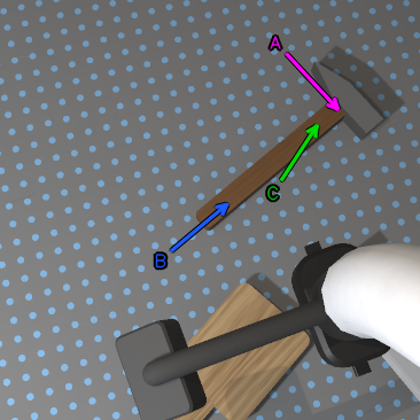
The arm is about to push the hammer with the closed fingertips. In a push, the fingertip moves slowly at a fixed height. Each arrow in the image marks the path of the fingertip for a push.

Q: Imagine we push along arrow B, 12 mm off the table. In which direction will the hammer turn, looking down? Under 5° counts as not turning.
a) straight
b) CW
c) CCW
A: a
